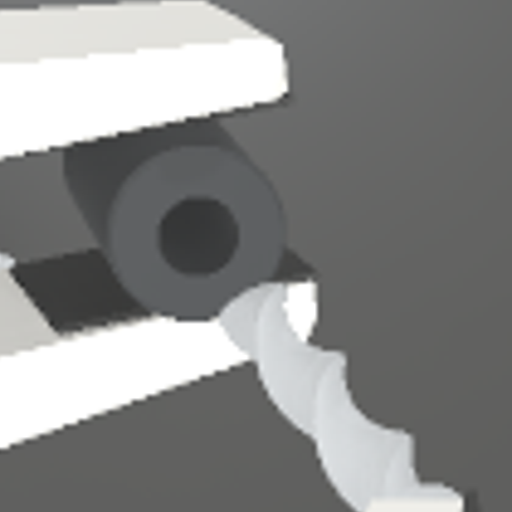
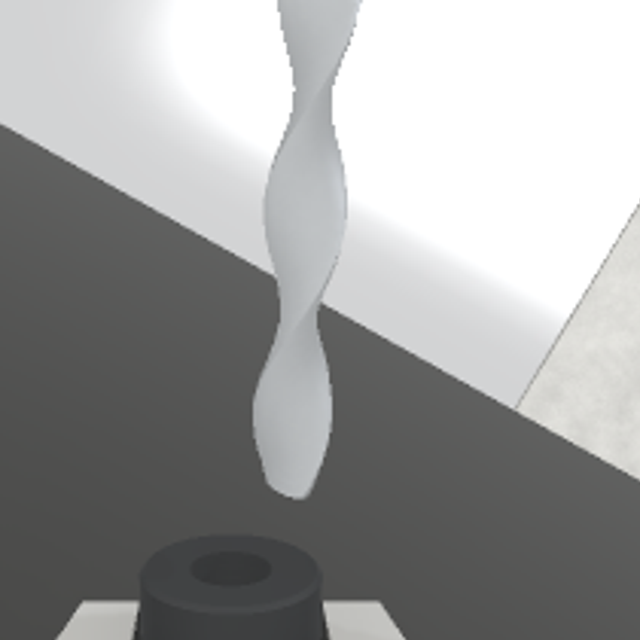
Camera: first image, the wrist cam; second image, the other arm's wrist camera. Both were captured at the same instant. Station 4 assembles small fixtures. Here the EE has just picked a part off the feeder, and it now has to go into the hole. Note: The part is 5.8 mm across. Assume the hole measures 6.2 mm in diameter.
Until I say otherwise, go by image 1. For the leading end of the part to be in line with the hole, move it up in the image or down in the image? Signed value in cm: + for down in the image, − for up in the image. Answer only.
-0.40

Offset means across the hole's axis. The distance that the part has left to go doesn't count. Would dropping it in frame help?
No

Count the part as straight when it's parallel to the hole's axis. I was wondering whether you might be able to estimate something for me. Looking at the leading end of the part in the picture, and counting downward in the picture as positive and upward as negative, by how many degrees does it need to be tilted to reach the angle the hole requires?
+2.4°

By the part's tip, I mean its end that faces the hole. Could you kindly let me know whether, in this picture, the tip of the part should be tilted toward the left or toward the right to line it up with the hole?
The tip should be tilted toward the right.

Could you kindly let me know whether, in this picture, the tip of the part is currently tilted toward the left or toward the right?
The tip is tilted toward the left.

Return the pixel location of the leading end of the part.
x=253, y=306

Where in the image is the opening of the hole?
x=198, y=236

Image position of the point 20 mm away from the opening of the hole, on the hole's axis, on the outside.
x=255, y=317

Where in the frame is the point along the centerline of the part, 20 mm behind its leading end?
x=330, y=406

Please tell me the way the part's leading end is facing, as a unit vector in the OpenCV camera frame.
[-0.36, -0.44, 0.82]

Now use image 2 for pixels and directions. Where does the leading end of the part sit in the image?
x=287, y=485

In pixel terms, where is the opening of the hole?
x=230, y=568

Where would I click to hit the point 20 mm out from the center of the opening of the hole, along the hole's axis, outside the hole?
x=230, y=303

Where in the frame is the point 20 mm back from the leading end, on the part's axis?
x=305, y=210

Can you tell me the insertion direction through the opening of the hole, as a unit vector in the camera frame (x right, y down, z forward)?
[0.00, 0.90, 0.43]

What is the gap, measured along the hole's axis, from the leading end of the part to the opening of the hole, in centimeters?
0.57

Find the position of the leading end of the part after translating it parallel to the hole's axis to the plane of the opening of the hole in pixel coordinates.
x=286, y=555

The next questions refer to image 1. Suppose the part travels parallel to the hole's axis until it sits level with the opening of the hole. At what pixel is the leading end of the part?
x=237, y=284

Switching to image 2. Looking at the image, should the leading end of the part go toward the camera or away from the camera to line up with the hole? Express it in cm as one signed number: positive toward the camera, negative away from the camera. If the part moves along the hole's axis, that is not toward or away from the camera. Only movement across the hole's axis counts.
0.25

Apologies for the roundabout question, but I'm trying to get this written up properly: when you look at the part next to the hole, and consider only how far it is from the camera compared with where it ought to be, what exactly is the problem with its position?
It's too far from the camera
